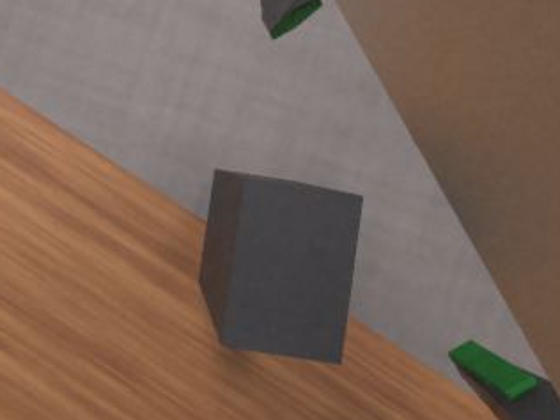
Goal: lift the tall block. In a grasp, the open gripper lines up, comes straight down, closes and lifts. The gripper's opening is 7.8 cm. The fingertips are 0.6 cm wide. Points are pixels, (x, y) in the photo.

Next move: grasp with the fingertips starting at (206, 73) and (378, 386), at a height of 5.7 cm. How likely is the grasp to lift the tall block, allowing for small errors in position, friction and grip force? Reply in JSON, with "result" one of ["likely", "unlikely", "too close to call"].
{"result": "unlikely"}
